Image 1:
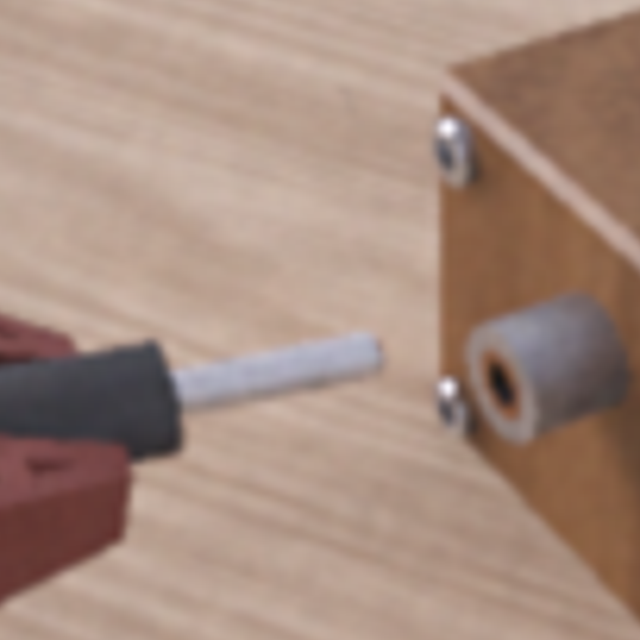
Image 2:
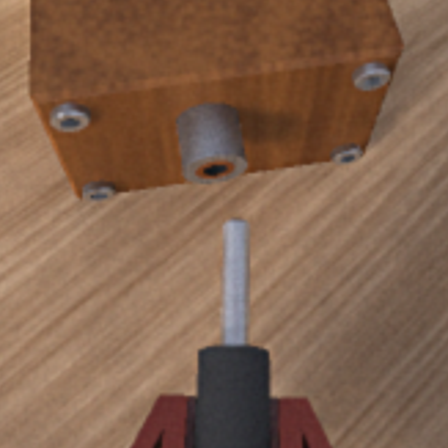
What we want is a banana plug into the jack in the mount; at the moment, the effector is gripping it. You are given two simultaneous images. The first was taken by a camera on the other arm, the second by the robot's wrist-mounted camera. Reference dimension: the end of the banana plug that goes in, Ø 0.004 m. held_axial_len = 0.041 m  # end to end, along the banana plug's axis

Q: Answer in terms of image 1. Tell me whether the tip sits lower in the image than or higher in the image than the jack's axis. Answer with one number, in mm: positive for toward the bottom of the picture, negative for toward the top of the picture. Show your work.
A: Tip at (379, 353), jack at (501, 384)
Gap along the axis ≈ 13.1 mm
Pushed straight in, it lands at (512, 305)
Its miss has a component of 70.5 px toward the top of the picture
Scale that way ≈ 11.53 px/mm
Offset = 70.5 / 11.53 = 6.1 mm
Answer: -6.1
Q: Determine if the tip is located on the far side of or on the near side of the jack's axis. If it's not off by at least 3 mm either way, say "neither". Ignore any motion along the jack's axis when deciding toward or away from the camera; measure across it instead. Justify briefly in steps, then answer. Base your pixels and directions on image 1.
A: Image 1: tip at (379, 353), jack at (501, 384)
Image 2: tip at (236, 221), jack at (215, 169)
Let g be the gap along the axis, d the offset away from image 1's camera, and s the offset downward in image 1
s ≈ -6.1 mm
In image 1 it looks 8.6 mm out along the axis: 0.91 g + 0.43 d + 0.01 s = 8.6
In image 2 it looks 2.0 mm across the axis (right is positive): -0.77 d + 0.64 s = 2.0
Solving: g = 13.1 mm, d = -7.7 mm
Answer: near side
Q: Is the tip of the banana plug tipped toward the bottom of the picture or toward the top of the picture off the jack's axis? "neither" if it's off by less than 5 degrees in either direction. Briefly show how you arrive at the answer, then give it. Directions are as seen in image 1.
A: Tip at (379, 353)
30 mm back along its center line: (17, 427)
If it were straight, that would be at (42, 475)
The difference has a component of 54.5 px toward the top of the picture
At about 12.96 px/mm, that's 54.5 / 12.96 = 4.2 mm
Its tail end leans asin(4.2 / 30) = 8° that way, so its tip points toward the bottom of the picture
Answer: down
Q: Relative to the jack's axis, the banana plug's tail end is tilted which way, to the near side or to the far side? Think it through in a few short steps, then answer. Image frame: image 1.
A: If it were straight, the banana plug would be seen about 67° from end-on
It's seen about 74° from end-on
Its tail end leans 74 - 67 = 7° to the far side, so its tip points to the near side
Answer: far side
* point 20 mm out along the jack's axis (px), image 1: (302, 459)
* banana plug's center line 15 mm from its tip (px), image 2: (234, 328)
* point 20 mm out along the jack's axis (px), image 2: (233, 289)
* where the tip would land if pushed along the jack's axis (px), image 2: (223, 142)
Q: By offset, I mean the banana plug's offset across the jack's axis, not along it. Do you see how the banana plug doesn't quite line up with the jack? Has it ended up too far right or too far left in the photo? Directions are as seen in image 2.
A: It's ended up too far right.
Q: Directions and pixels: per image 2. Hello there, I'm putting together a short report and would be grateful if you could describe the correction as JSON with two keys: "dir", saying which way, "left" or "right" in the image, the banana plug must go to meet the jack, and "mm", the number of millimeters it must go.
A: {"dir": "left", "mm": 2.1}
